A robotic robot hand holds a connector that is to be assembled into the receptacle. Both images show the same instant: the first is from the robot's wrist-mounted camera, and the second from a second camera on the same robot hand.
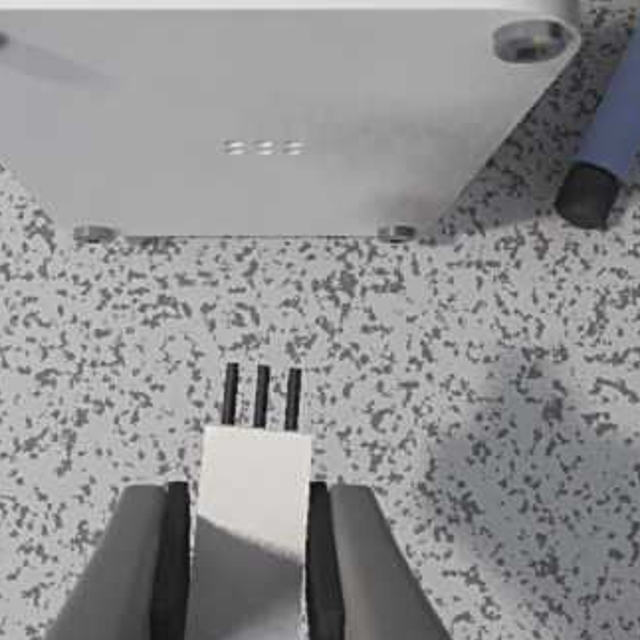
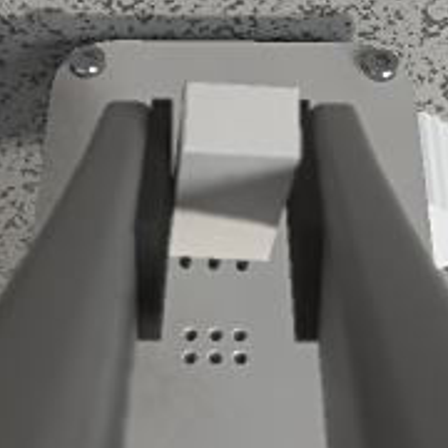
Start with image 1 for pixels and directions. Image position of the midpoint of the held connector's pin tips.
(264, 369)
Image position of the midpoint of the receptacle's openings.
(263, 147)
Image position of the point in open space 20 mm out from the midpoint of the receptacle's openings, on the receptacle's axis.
(263, 317)
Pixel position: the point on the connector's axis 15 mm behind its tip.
(252, 507)
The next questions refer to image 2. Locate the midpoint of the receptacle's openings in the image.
(215, 345)
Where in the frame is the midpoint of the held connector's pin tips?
(213, 251)
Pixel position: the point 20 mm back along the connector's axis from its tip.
(228, 179)
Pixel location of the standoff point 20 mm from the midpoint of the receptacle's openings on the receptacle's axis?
(214, 275)
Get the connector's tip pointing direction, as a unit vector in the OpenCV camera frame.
[-0.10, 0.51, 0.86]
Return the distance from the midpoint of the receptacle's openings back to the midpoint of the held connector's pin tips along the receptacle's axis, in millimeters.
25.9
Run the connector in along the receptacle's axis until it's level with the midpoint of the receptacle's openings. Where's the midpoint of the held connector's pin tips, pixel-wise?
(214, 345)
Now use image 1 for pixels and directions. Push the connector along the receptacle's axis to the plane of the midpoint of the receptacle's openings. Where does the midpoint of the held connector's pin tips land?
(263, 147)
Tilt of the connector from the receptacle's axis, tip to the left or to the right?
right
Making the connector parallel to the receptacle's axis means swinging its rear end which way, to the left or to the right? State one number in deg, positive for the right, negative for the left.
+4.9
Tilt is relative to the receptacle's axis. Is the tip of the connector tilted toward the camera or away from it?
away
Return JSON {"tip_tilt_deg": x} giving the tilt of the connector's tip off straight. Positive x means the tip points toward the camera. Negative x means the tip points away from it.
{"tip_tilt_deg": -7.6}
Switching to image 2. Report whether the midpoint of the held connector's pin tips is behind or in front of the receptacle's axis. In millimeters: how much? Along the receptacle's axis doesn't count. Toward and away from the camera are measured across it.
0.0 mm
